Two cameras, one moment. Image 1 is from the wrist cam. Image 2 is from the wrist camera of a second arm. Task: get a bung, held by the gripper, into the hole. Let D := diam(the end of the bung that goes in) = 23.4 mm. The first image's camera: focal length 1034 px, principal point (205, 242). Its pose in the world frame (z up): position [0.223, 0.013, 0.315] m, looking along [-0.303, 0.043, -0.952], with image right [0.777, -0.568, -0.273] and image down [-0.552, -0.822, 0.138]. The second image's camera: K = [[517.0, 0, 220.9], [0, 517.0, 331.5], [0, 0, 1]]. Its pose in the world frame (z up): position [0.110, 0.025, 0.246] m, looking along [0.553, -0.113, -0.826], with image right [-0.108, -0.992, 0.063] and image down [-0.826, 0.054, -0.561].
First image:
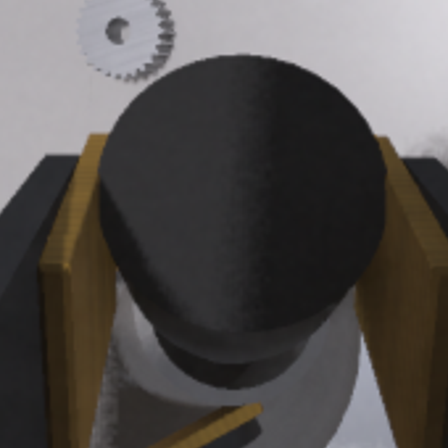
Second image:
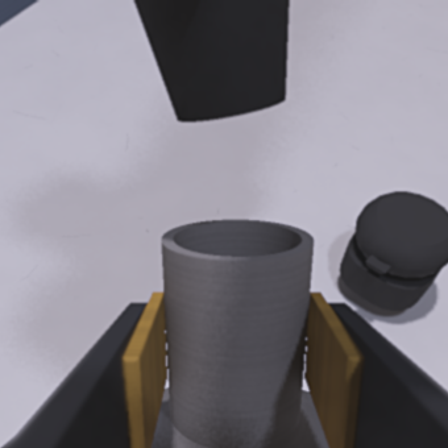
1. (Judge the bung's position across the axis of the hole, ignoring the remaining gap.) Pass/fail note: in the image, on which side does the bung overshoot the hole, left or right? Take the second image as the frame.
Left

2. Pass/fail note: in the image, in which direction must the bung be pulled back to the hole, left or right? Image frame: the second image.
Right

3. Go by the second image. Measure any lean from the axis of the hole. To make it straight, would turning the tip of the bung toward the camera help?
Yes

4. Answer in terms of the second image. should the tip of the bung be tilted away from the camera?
no

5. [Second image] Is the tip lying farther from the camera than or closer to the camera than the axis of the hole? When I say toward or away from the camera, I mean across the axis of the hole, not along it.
Closer

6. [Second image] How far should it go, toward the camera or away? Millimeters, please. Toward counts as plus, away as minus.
-4.2 mm

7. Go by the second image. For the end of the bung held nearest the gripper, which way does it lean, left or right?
left

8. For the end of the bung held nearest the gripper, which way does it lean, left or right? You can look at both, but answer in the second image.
left

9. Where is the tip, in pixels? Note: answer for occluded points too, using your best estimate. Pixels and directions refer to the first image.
(231, 290)

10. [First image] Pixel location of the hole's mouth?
(233, 304)

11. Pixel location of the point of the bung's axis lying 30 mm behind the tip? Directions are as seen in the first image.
(239, 213)

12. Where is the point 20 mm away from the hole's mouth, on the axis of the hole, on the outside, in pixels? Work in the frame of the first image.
(263, 287)

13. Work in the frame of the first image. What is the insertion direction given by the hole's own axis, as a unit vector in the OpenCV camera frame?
[-0.16, 0.16, 0.97]

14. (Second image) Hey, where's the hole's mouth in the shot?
(237, 237)

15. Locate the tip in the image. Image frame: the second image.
(230, 109)

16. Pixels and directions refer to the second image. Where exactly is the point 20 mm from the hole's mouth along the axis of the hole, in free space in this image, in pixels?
(238, 121)

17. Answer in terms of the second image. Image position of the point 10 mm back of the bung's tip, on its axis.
(219, 38)

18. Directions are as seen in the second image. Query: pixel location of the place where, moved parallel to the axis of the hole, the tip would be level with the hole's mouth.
(229, 243)

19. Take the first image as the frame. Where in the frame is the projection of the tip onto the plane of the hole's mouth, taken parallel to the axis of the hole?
(202, 308)

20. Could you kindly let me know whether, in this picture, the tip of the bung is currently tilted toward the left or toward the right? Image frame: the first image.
The tip is tilted toward the right.

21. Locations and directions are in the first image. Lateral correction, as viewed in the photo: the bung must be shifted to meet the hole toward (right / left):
Right
